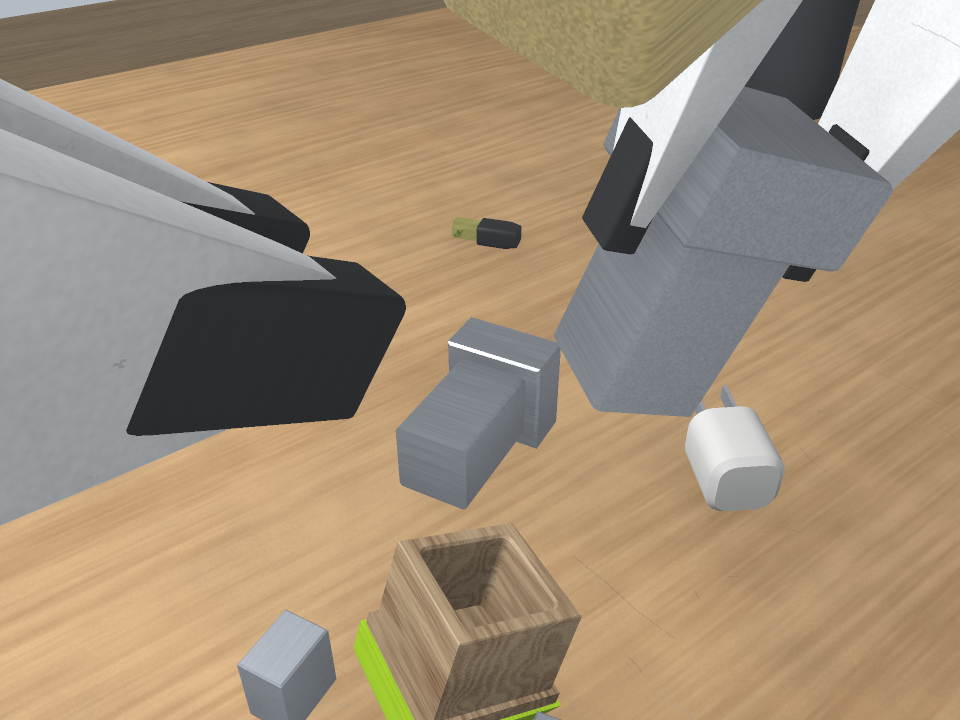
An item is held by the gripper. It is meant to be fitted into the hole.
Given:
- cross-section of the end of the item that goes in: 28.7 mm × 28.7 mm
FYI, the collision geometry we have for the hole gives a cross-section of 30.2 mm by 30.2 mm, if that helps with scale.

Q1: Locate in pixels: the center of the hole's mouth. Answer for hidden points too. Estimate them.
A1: (488, 577)
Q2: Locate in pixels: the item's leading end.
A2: (621, 373)
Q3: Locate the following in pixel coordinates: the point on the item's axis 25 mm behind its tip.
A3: (668, 292)
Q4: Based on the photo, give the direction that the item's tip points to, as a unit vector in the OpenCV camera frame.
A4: [-0.33, 0.76, 0.56]
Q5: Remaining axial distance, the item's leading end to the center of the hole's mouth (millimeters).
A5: 74.3 mm
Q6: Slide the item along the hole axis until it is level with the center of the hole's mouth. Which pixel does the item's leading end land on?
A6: (537, 593)
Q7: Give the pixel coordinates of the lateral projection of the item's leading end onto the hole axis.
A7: (564, 356)
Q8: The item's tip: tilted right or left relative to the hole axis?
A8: left
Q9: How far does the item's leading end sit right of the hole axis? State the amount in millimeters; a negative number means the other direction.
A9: 14.6
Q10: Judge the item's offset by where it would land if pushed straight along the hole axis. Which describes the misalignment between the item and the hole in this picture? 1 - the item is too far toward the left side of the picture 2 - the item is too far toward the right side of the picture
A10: 2
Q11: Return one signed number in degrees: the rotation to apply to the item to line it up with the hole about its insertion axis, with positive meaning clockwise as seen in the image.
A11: -9
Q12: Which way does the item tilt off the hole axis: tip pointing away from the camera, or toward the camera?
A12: away
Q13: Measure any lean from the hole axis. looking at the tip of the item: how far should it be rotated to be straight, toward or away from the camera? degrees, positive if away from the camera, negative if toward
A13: -6°
